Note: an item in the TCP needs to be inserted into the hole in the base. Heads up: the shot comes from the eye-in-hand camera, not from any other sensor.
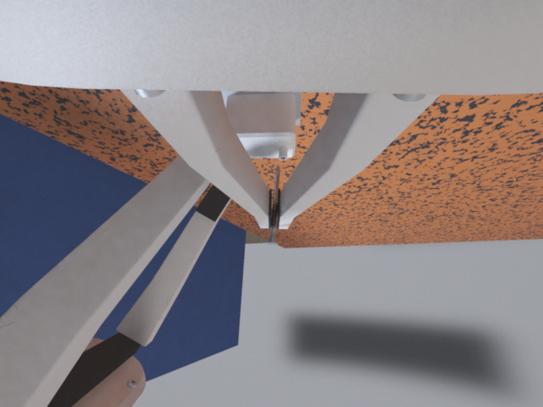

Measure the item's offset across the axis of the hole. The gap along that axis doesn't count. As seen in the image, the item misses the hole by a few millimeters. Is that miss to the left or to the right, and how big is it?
To the left, 3.4 mm

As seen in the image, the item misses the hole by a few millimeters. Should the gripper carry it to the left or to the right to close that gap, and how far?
To the right, 3.4 mm

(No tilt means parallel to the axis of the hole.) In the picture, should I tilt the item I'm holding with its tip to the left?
Yes

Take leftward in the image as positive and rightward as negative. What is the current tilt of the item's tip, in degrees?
-3°

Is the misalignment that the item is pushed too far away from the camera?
Yes

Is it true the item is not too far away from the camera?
No
